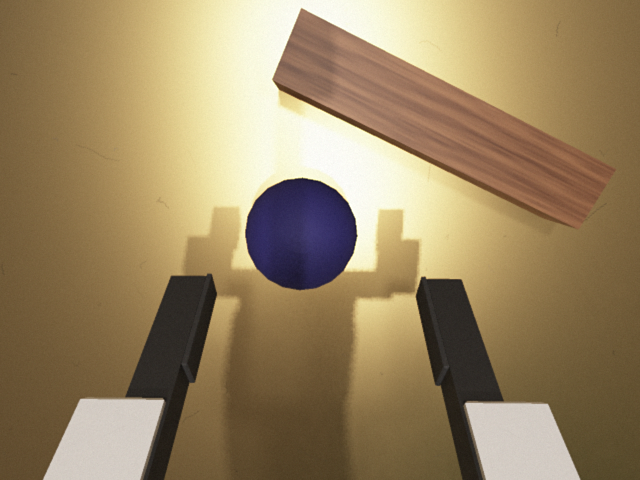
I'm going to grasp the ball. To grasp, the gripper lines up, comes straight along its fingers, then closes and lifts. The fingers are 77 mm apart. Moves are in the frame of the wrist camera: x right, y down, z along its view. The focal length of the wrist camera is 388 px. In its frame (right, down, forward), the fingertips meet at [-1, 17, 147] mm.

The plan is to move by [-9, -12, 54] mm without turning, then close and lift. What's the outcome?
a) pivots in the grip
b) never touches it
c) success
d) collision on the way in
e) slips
c

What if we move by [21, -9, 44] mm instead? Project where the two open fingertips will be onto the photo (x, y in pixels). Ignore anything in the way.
[281, 255] and [437, 258]

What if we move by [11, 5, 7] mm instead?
[248, 294] and [442, 296]

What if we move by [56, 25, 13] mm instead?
[360, 341] and [547, 344]

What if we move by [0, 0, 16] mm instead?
[225, 279] and [408, 281]
